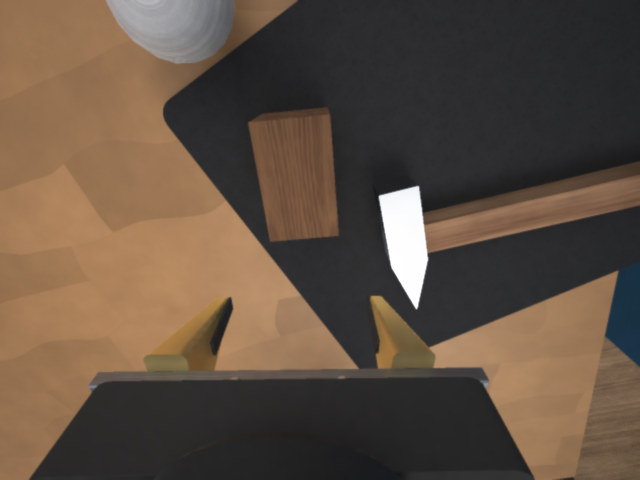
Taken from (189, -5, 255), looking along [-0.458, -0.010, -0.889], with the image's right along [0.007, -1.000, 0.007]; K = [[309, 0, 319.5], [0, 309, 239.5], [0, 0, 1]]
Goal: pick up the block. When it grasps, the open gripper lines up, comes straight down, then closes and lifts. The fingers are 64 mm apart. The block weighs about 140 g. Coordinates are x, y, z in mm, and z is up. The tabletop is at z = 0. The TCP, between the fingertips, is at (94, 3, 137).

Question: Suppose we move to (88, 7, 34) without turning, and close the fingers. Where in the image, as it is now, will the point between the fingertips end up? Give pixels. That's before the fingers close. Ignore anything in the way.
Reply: (302, 224)

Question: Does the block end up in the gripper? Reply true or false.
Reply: true

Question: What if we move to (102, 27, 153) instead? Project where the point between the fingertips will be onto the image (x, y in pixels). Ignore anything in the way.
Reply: (239, 312)

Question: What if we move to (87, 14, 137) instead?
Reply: (277, 313)

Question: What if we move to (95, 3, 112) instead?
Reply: (301, 273)

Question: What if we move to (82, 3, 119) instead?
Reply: (301, 299)
